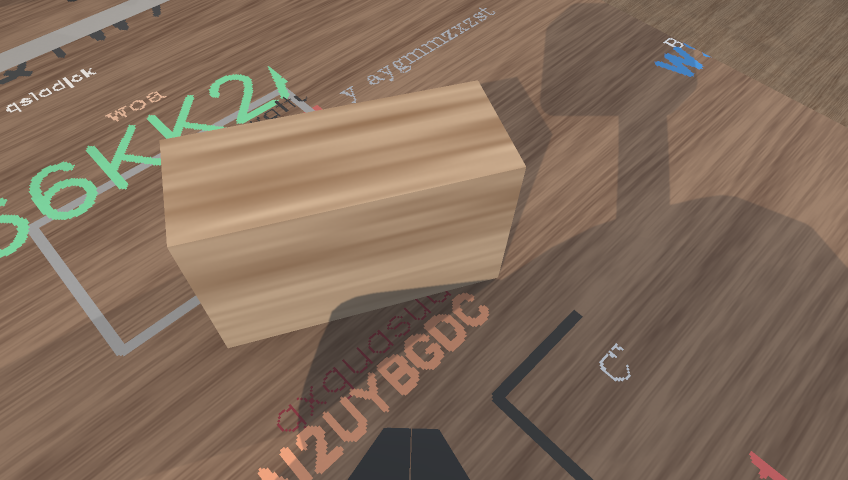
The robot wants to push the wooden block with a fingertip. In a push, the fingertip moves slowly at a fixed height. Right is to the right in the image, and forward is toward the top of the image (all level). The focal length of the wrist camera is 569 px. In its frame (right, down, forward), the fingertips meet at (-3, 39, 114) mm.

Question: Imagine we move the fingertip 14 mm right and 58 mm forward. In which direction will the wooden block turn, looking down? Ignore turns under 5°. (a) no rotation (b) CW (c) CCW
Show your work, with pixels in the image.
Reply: The push goes from (411, 436) to (469, 210).
In the image, it goes mostly up.
The center of mass is at (350, 217).
The push's line passes right of the center of mass.
Pushing up, right of the center of mass, turns it counterclockwise.
Answer: c

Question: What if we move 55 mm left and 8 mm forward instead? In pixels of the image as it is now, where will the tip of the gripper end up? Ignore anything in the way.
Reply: (146, 397)

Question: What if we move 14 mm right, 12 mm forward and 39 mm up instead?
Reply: (504, 286)
